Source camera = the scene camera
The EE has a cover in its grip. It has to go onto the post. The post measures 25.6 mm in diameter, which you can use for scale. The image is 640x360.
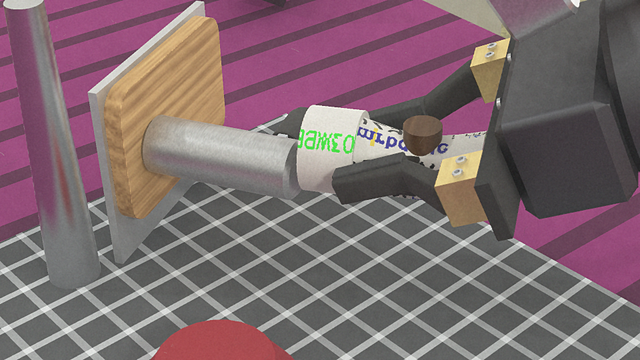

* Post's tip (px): (298, 171)
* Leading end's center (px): (308, 147)
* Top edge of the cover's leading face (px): (313, 105)
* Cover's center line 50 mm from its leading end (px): (428, 161)
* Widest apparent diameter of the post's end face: 51 px
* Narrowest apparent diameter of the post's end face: 17 px
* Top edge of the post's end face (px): (303, 145)
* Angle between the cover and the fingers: 23°
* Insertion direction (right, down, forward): [-0.93, -0.18, 0.31]
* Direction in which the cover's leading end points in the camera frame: [-0.97, -0.12, 0.23]
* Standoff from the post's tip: 4 mm
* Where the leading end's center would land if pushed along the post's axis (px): (298, 145)
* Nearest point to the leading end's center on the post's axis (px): (308, 172)
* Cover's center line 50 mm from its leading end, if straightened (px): (425, 169)
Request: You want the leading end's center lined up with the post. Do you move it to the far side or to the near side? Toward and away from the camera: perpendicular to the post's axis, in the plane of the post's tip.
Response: Far side
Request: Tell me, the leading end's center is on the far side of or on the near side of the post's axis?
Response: Near side
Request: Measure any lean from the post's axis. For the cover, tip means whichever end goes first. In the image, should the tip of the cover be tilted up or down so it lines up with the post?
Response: up
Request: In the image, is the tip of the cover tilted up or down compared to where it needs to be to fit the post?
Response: down
